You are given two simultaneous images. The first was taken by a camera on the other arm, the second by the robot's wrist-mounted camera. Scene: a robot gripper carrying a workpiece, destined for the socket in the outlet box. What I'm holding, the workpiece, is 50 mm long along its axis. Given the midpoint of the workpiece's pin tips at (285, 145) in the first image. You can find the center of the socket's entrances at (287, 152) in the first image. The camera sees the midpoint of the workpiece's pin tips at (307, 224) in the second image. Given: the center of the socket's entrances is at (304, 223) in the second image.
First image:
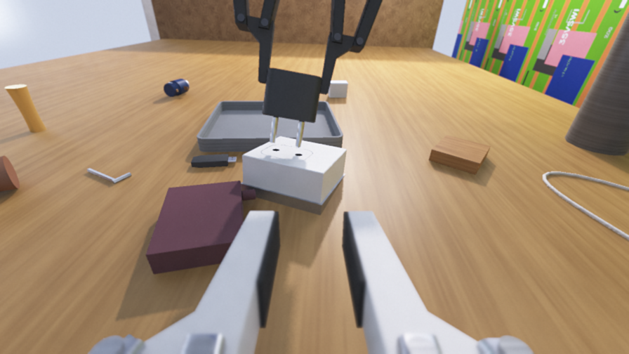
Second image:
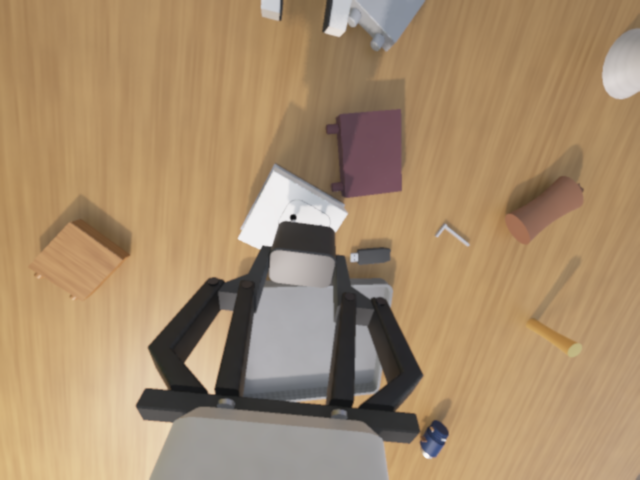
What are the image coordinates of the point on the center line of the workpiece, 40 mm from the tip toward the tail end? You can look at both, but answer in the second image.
(302, 259)
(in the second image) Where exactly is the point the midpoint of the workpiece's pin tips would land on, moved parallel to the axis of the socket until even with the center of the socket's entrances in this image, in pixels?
(306, 221)
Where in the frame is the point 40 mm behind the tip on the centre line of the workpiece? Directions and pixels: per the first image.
(293, 88)
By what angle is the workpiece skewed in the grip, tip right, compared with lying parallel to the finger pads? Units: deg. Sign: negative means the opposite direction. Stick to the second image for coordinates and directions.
0
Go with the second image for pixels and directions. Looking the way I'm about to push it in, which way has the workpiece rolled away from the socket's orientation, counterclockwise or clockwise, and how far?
Counterclockwise, 24°.
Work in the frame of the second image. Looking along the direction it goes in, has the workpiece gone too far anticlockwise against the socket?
Yes
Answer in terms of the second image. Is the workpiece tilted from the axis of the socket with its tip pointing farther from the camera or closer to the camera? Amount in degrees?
Closer, 11°
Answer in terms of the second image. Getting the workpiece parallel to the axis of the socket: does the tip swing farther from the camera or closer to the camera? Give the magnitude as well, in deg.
Farther, 11°
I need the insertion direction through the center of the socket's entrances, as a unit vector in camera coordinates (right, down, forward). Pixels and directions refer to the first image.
[-0.08, 0.90, 0.42]
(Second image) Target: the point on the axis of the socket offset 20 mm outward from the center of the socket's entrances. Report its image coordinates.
(305, 233)
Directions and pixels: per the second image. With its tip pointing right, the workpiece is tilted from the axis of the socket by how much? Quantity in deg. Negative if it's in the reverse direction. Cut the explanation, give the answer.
9
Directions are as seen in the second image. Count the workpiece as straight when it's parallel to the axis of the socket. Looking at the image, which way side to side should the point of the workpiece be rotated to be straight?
Left
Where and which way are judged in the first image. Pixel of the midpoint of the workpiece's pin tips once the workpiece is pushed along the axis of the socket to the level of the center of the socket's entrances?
(284, 152)
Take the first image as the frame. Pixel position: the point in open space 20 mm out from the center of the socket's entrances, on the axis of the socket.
(288, 125)
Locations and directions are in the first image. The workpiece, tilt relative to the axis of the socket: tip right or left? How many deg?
Left, 6°
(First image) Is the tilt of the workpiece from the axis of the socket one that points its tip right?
No
